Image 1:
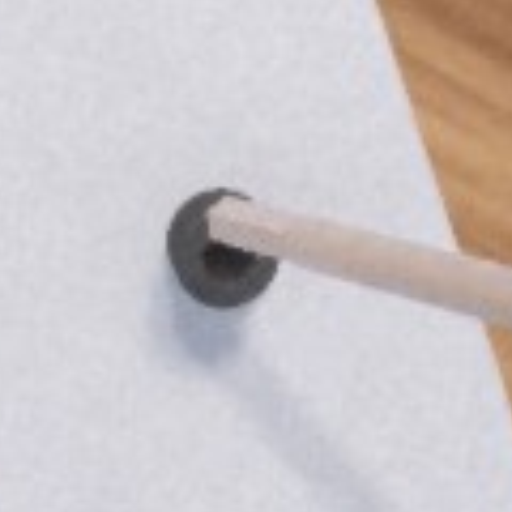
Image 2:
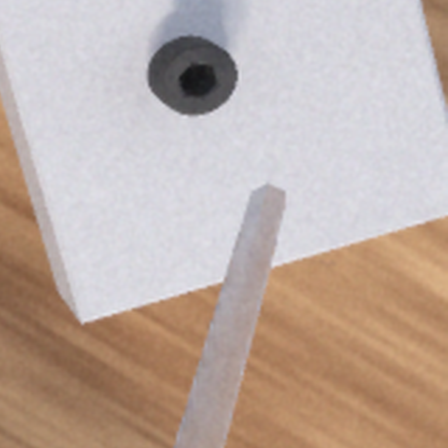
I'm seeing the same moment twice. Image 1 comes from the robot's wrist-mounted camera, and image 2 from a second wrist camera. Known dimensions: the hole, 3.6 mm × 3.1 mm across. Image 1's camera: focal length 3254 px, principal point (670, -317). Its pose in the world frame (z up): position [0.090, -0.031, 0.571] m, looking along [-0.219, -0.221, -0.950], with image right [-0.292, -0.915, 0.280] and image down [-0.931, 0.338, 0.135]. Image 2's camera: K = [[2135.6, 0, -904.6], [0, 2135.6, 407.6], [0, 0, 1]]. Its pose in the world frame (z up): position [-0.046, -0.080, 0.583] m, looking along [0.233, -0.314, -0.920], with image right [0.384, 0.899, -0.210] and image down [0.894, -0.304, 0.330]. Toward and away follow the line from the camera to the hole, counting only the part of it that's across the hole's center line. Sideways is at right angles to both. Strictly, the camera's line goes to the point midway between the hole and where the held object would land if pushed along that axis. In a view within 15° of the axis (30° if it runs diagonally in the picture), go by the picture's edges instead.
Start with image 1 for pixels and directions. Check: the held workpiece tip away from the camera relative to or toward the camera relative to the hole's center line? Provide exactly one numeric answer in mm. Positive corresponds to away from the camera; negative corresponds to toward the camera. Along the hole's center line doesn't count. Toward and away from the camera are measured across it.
-8

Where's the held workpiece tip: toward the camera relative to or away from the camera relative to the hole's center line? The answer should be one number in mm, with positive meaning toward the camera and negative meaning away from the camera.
8

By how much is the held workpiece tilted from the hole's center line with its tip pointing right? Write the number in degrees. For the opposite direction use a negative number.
-21

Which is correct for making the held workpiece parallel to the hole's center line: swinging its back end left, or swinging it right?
left

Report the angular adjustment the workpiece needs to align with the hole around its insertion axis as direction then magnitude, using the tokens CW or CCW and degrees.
CCW 13
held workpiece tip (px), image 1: (227, 219)
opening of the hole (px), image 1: (228, 259)
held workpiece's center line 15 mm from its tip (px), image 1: (348, 253)
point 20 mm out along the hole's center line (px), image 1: (277, 358)
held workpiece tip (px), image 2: (268, 198)
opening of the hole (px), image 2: (198, 80)
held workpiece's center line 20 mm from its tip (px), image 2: (244, 283)
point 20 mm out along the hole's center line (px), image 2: (259, 123)
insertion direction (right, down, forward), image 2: [0.21, -0.33, 0.92]
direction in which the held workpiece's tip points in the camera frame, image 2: [0.51, -0.43, 0.75]
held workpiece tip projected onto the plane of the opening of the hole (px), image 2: (219, 159)
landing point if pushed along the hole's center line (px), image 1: (190, 149)
